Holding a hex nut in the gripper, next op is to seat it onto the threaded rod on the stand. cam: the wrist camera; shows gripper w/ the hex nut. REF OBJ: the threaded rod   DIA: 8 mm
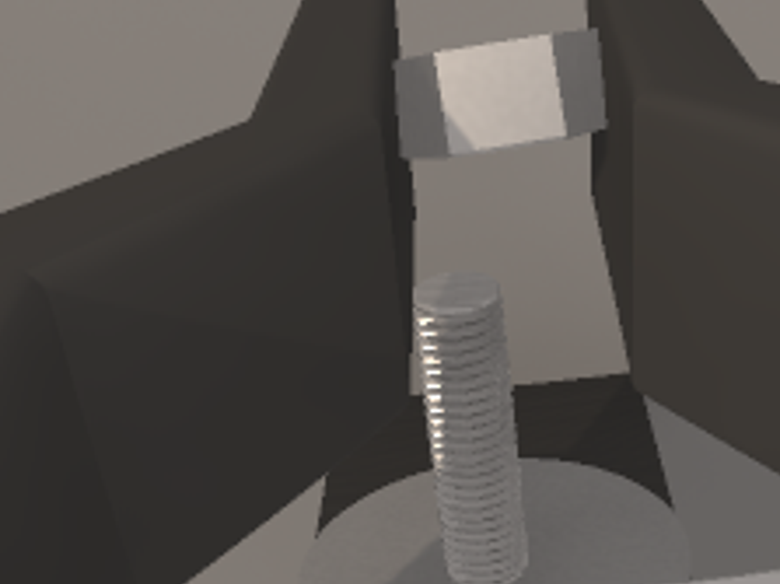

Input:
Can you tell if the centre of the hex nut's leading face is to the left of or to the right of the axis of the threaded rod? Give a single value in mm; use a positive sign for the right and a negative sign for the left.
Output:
5.1

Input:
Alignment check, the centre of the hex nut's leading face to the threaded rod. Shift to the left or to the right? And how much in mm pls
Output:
5.1 mm left

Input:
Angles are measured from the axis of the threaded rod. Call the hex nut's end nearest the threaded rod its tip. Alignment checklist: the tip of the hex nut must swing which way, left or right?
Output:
left

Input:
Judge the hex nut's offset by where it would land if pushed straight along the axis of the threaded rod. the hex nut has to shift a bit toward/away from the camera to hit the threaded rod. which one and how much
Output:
away, 16.7 mm

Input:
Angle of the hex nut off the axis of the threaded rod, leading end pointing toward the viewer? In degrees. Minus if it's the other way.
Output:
16

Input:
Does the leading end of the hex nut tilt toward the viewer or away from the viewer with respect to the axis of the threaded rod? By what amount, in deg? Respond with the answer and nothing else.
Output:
16° toward
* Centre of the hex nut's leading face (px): (508, 143)
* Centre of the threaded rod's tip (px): (455, 289)
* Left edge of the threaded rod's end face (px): (410, 293)
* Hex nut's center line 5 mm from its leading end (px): (496, 71)
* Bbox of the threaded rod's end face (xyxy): [411, 270, 500, 309]
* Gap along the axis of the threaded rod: 18.5 mm
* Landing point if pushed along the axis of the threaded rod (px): (530, 378)
